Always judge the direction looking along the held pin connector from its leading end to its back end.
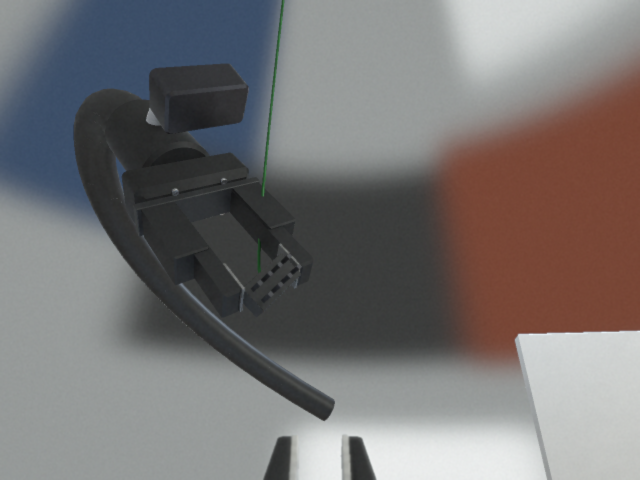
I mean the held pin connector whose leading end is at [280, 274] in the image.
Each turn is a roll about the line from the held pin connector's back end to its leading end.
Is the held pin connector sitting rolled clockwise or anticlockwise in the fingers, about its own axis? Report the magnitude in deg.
19° anticlockwise
